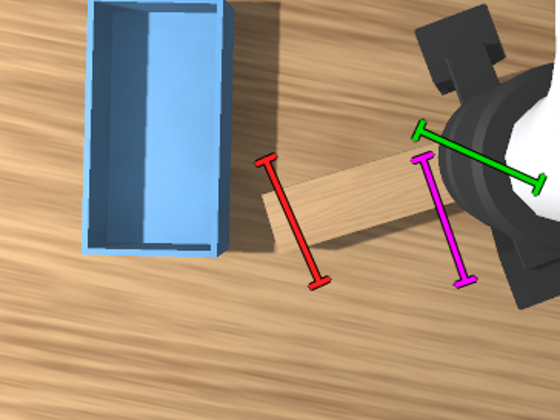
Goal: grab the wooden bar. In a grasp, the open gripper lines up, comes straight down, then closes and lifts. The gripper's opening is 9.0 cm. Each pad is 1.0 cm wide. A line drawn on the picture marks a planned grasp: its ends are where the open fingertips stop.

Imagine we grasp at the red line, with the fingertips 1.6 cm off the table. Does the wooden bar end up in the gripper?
Yes
